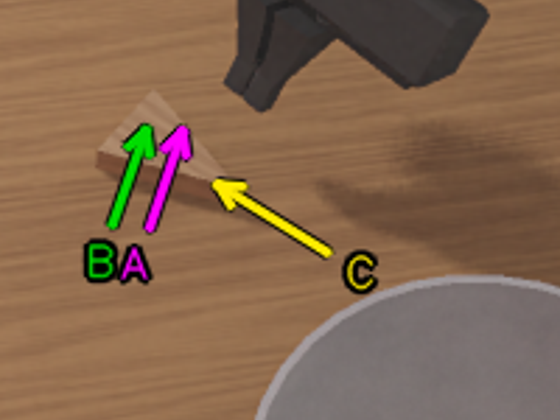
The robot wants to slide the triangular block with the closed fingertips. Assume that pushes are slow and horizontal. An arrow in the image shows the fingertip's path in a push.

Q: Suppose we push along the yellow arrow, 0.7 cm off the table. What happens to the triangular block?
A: It slides along with almost no turn.
